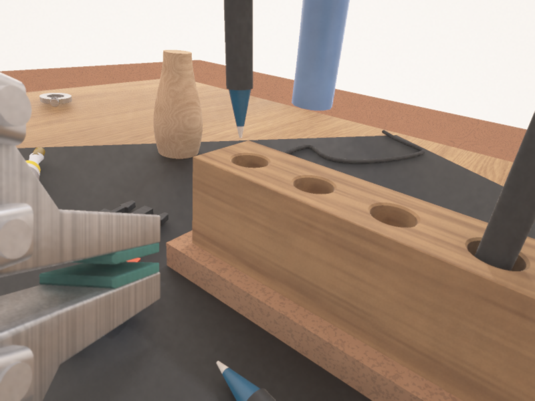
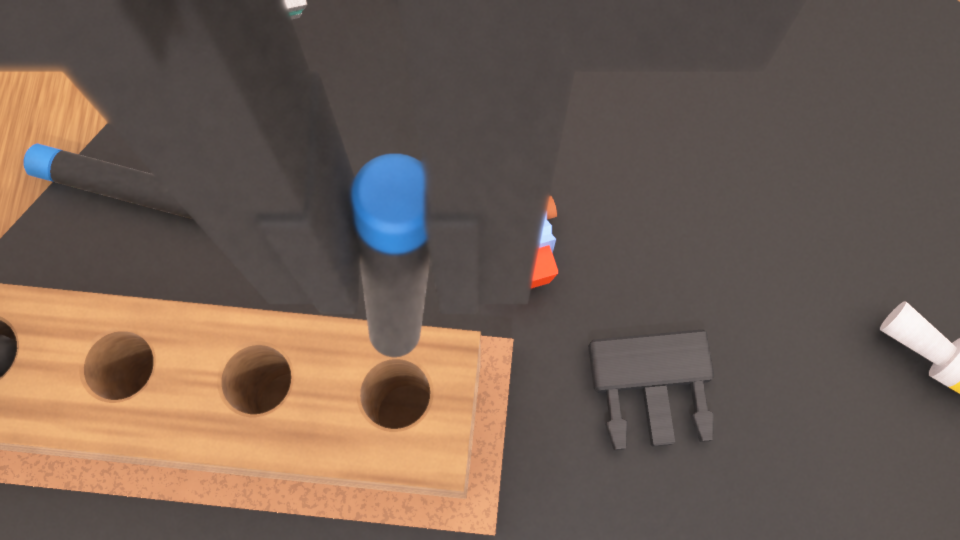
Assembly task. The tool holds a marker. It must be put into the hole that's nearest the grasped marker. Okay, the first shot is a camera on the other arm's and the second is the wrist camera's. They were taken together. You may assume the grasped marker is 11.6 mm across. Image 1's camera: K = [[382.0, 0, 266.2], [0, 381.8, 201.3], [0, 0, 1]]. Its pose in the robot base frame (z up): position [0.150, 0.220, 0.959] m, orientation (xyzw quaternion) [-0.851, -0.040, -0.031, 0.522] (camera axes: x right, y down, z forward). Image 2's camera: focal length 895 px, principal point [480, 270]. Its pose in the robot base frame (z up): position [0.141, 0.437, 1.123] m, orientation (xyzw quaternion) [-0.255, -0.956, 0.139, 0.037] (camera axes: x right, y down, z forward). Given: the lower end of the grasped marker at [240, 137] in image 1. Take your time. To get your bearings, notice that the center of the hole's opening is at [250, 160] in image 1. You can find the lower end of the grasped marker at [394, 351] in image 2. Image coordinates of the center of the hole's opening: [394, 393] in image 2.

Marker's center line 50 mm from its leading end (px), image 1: [238, 15]
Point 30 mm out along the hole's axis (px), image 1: [255, 97]
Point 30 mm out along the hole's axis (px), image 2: [382, 372]
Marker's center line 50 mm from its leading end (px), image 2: [394, 299]
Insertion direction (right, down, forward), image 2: [0.00, 0.28, 0.96]
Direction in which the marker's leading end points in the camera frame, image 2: [-0.09, 0.29, 0.95]
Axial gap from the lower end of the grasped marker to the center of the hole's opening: 13 mm
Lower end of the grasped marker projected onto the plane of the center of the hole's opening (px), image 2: [399, 361]
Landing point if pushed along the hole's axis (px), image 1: [238, 164]
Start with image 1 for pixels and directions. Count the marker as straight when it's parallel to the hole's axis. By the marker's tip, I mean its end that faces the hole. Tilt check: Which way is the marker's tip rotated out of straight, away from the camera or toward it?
The tip is rotated 2.5° toward the camera.
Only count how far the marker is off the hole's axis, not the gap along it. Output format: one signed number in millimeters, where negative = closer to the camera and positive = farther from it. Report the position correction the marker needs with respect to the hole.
6
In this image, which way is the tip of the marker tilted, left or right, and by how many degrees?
Right, 4.6 degrees
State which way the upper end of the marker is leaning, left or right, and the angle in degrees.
Left, 4.6 degrees
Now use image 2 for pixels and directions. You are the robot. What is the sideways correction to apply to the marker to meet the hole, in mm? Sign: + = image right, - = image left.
-1 mm
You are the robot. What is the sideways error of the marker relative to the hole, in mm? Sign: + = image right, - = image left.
+1 mm
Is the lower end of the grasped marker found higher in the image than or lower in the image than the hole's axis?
Higher
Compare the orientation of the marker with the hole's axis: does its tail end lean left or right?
Right
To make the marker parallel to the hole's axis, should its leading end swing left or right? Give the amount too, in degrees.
Right, 5.2°
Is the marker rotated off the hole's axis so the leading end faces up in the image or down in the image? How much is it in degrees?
Down, 0.4°
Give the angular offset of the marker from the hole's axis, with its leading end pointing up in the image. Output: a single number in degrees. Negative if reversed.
-0.4
